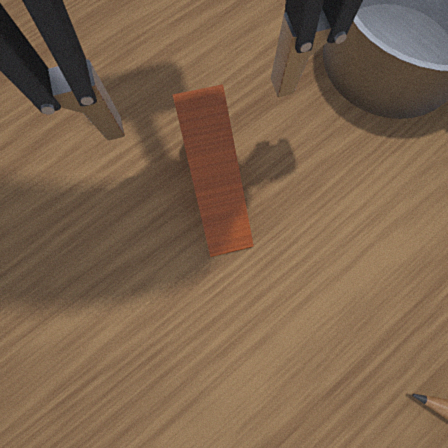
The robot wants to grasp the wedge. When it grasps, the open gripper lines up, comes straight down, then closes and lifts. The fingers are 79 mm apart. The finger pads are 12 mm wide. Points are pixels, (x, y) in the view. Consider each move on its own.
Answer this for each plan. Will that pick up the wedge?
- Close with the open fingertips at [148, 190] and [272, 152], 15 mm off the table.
Yes.
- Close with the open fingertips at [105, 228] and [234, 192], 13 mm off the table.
No.
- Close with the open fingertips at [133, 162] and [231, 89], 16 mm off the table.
No.
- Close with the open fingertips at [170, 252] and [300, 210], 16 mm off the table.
No.
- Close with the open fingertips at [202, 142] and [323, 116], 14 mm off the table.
No.
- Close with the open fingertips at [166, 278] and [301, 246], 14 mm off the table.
No.
